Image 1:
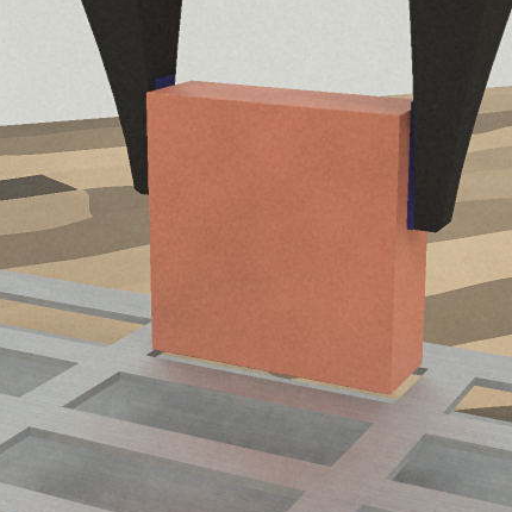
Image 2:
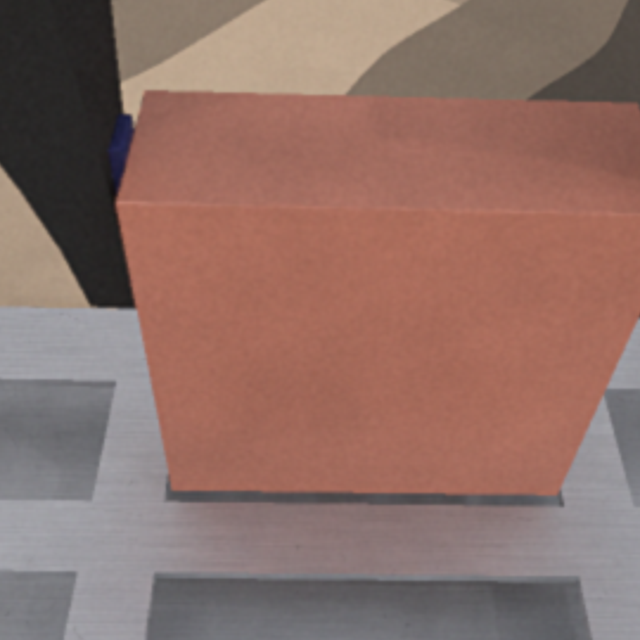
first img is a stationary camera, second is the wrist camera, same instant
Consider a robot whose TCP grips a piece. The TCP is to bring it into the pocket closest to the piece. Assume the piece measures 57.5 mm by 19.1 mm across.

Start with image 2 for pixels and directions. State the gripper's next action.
It's lined up and straight, so push it straight in.
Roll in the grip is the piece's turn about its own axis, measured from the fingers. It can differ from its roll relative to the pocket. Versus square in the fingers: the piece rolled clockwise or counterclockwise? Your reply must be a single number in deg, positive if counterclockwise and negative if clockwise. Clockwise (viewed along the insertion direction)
0
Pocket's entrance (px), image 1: (285, 362)
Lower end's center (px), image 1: (285, 357)
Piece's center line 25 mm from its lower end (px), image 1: (286, 249)
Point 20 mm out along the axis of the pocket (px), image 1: (285, 276)
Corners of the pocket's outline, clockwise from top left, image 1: (145, 355), (192, 326), (428, 368), (393, 403)
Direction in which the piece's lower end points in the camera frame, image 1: [-0.01, 0.96, 0.27]
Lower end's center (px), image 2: (363, 437)
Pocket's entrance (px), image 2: (363, 441)
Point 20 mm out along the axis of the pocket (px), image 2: (372, 365)
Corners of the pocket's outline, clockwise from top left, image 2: (180, 381), (539, 387), (564, 506), (163, 501)
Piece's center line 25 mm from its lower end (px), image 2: (375, 338)
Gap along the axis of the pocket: 1.2 mm
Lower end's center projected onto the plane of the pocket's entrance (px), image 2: (363, 441)
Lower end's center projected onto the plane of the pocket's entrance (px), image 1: (285, 362)
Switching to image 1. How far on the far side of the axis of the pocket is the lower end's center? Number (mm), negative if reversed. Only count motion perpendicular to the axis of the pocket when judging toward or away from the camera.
0.0
